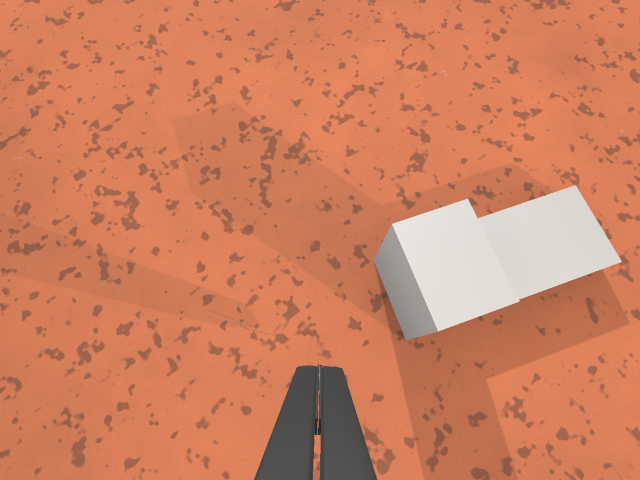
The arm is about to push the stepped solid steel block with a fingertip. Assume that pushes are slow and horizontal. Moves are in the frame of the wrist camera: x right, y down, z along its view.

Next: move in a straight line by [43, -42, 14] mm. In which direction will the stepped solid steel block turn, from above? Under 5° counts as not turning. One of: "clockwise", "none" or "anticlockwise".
clockwise
